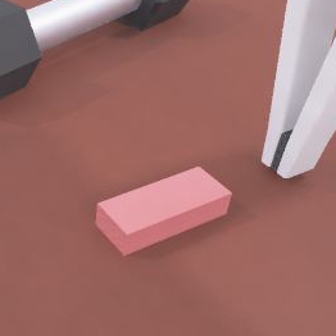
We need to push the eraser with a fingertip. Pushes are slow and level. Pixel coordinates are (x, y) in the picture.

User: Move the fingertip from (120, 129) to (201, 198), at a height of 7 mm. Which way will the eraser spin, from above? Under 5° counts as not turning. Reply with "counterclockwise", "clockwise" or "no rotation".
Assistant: clockwise
